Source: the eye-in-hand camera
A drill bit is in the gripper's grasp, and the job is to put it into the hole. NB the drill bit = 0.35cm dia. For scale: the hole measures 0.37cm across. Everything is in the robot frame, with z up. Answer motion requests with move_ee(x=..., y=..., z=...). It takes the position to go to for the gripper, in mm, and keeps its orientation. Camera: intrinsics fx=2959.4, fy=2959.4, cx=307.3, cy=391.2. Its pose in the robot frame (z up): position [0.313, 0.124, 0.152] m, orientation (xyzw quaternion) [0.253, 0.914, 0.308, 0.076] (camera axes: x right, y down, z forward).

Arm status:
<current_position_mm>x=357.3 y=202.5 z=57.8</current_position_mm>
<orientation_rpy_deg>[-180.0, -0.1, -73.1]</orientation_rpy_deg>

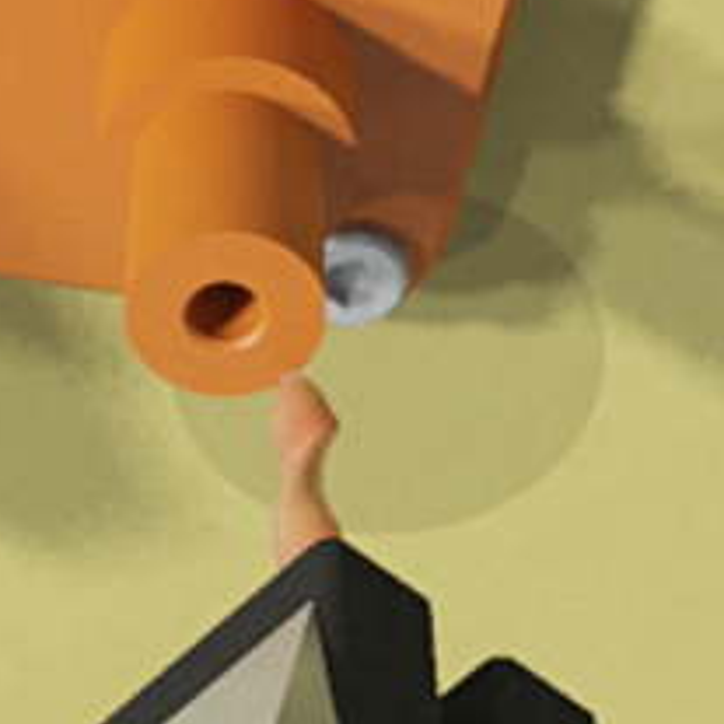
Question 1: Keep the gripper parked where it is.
move_ee(x=357.3, y=202.5, z=57.8)

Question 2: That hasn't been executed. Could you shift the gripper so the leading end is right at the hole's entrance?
move_ee(x=358.7, y=197.1, z=56.4)
